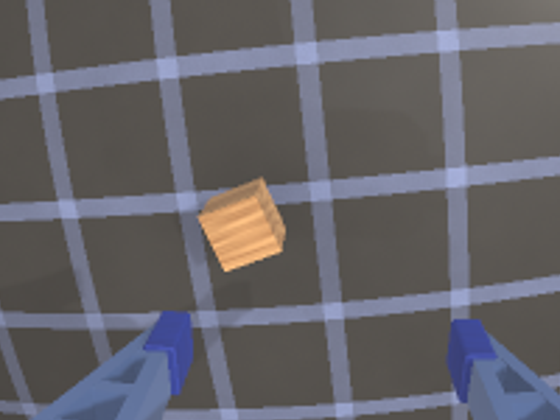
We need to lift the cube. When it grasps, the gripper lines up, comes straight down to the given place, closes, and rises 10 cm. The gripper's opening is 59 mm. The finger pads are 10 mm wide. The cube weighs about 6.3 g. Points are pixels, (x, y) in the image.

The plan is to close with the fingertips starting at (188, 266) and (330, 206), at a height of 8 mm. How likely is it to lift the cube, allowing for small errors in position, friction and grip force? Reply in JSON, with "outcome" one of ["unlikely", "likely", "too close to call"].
{"outcome": "likely"}
